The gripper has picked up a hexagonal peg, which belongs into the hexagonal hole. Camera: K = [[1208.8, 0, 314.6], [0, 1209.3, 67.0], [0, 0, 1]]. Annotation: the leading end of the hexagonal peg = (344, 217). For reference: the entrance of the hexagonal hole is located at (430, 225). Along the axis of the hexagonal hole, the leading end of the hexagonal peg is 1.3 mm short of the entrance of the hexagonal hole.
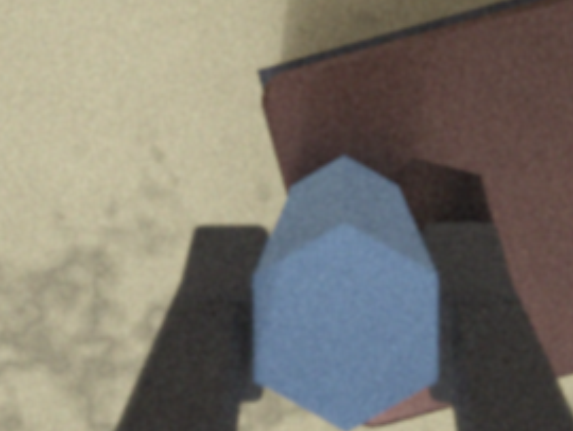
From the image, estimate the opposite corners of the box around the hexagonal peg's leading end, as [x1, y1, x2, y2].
[291, 159, 398, 275]
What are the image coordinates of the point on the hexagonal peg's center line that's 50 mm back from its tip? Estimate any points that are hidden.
(345, 266)
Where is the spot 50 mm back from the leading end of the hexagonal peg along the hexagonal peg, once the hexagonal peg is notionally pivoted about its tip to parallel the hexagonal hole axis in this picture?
(345, 266)
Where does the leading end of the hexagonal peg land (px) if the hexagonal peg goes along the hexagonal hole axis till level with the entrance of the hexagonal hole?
(344, 216)
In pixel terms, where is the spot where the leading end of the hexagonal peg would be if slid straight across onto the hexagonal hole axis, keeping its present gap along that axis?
(431, 226)
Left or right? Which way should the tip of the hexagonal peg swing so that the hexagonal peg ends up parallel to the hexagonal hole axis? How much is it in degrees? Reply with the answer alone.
0.0 degrees
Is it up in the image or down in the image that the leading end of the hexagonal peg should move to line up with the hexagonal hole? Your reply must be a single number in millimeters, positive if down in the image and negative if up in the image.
2
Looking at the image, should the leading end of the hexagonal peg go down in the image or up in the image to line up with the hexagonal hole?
down
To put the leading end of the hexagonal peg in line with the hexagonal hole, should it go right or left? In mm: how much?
right, 15 mm
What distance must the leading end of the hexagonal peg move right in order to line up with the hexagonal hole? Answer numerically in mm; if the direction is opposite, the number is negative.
15
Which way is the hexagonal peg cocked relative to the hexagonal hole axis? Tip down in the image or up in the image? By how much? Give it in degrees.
0.0 degrees
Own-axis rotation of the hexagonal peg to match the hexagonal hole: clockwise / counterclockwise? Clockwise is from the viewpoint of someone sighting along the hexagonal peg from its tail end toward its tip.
counterclockwise
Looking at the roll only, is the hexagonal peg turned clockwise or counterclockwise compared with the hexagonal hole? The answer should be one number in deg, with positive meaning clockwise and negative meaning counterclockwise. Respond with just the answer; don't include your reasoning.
15.2
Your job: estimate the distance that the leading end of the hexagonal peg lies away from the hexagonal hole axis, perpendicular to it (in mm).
15 mm
